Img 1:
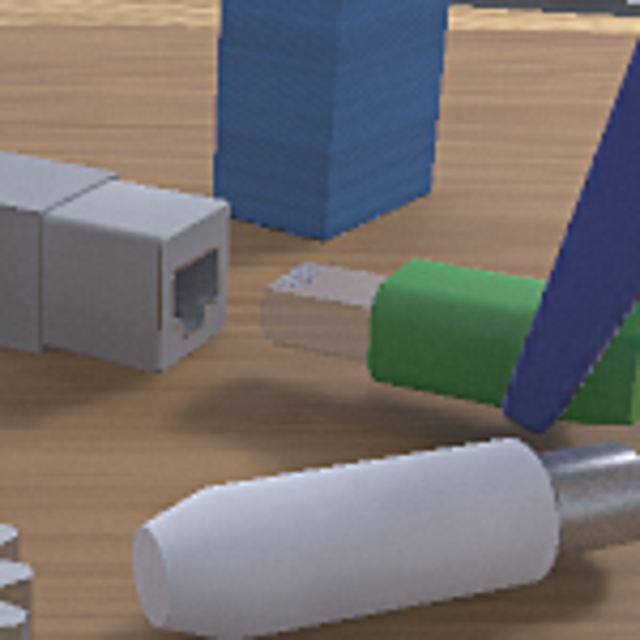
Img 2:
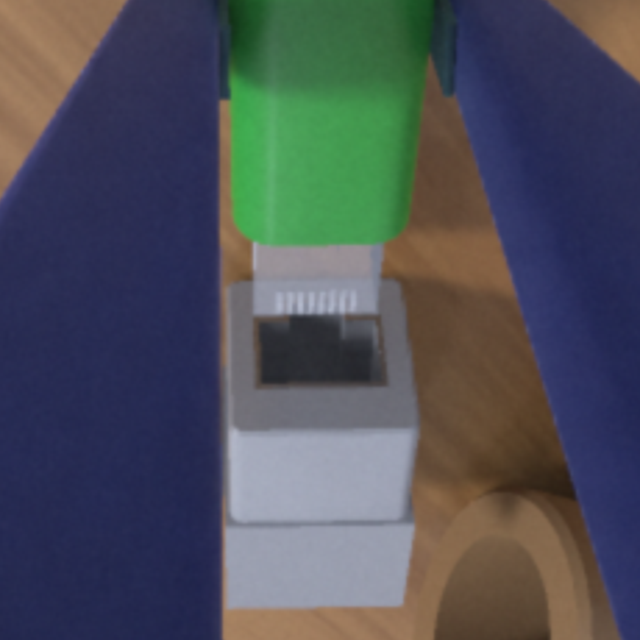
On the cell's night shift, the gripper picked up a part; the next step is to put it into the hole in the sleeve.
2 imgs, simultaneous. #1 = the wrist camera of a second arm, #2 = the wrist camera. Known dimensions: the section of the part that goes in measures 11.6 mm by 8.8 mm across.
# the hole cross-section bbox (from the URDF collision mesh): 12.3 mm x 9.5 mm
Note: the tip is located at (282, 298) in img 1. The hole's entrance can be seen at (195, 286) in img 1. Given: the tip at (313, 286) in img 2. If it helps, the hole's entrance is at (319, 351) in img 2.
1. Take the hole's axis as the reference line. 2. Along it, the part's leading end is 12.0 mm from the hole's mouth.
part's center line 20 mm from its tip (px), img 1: (429, 326)
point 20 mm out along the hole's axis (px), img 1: (336, 316)
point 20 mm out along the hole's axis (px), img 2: (325, 230)
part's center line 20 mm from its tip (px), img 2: (320, 154)
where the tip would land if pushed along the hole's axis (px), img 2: (310, 356)
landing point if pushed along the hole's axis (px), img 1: (199, 280)
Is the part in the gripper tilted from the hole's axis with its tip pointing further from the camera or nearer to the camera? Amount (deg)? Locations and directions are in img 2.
further, 1 degree
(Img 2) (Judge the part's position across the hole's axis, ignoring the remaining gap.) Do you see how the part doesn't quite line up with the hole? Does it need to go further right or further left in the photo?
It needs to go further right.
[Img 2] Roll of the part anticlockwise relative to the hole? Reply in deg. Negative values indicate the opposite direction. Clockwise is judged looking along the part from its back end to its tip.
0
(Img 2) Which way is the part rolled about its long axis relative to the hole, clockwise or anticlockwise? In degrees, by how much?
0 degrees
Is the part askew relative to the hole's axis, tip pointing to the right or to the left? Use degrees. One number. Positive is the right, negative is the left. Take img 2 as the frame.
0
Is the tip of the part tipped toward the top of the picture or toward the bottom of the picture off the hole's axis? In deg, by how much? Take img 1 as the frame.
down, 1 degree
